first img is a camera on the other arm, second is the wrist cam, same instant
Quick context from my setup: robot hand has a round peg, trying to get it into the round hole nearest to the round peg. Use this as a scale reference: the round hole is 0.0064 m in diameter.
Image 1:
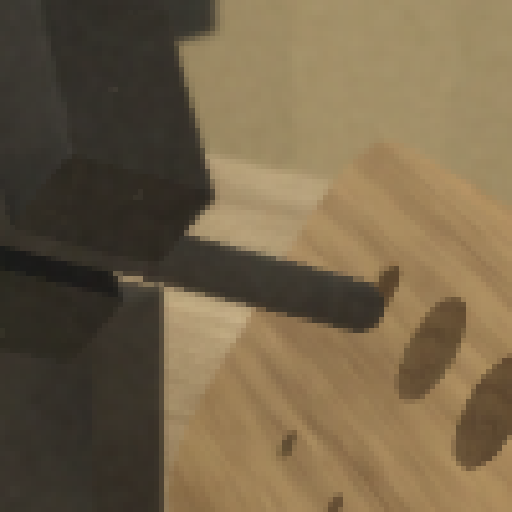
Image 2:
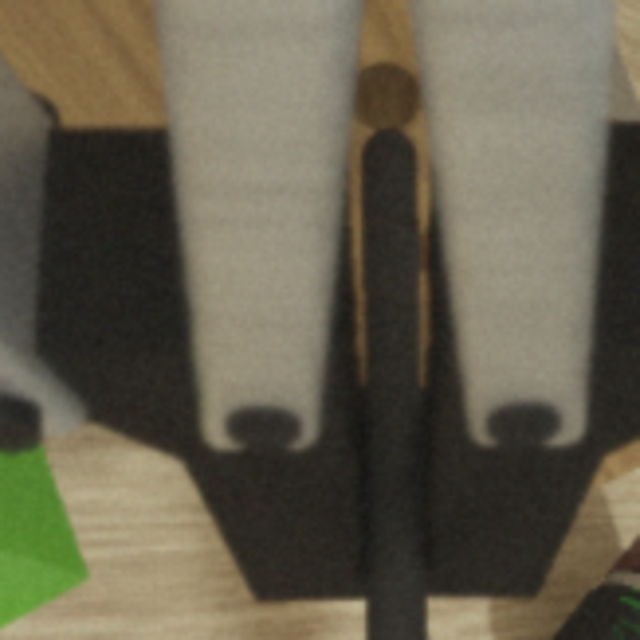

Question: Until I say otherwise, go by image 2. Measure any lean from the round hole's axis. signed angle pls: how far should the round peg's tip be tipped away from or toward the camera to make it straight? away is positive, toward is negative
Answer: +20°
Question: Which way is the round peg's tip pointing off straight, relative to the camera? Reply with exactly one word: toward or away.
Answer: toward
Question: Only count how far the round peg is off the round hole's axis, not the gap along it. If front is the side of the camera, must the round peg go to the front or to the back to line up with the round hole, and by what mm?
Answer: To the front, 3.1 mm.
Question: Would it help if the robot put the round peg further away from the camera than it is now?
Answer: No
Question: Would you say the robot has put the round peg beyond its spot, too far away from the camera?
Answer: Yes
